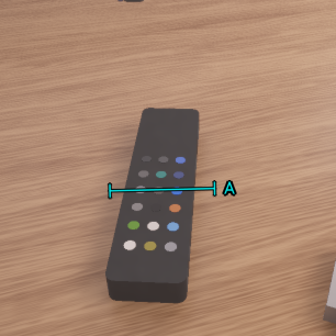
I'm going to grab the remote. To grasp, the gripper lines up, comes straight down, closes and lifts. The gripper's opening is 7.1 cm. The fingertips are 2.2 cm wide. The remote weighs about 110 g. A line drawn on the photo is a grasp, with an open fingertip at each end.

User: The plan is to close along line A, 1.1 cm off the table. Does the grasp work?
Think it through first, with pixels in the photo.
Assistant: Open fingertips: (109, 190) and (214, 188)
Way in: clear.
The fingers overlap it by 0.8 cm from their tips.
Width at the pads: 4.6 cm
Once gripped, the pads press on it about 5° from head-on.
Weight: about 110 g
Center of mass: (161, 188), 0.3 cm horizontally from the middle of where it's gripped
The pads can hold that.
Answer: Yes.
